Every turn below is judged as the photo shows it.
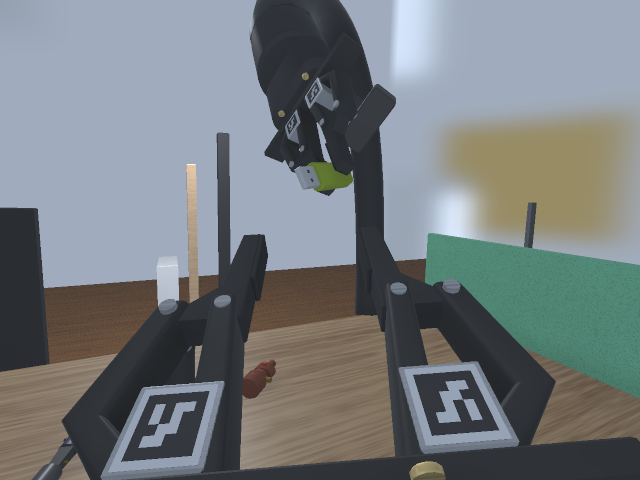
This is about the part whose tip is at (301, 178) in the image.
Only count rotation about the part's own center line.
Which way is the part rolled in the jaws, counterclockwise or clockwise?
Clockwise
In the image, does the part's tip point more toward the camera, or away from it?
Toward
